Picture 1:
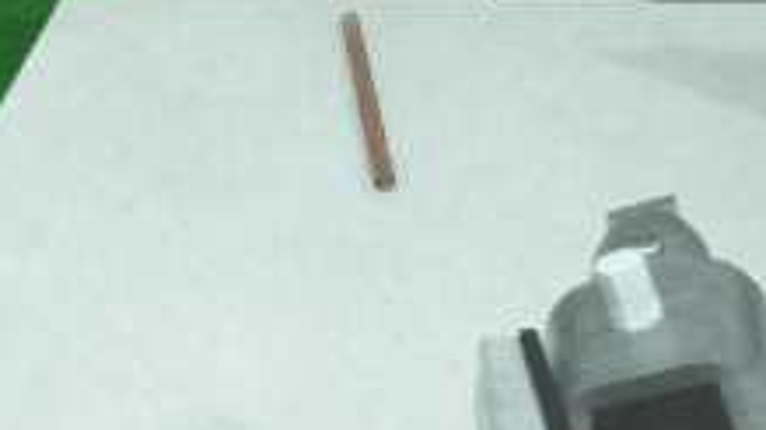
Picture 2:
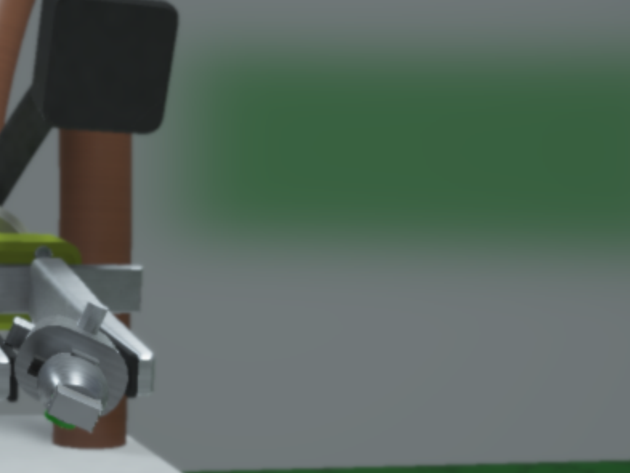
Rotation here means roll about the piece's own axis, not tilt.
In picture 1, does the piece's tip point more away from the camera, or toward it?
Away
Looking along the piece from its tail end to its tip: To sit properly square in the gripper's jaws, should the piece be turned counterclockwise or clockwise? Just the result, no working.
Clockwise
